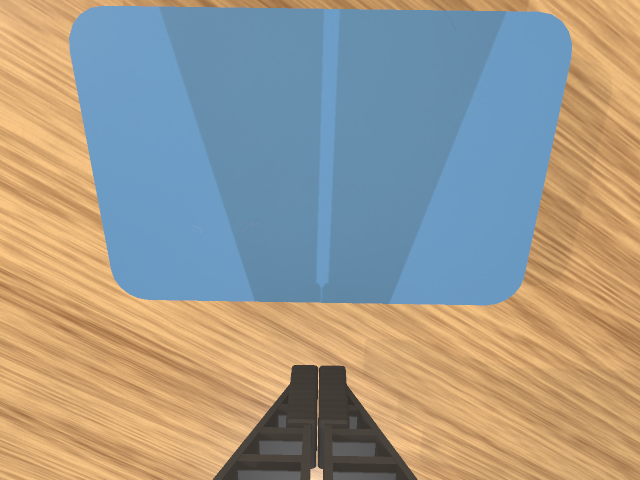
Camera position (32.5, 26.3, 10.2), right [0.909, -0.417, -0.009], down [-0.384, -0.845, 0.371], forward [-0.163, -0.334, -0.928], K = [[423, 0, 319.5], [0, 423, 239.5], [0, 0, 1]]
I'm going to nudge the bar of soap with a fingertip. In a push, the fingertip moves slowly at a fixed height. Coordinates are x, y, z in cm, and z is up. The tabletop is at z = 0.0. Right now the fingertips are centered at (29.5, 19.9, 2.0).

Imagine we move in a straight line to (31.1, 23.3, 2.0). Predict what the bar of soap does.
It slides along with almost no turn.
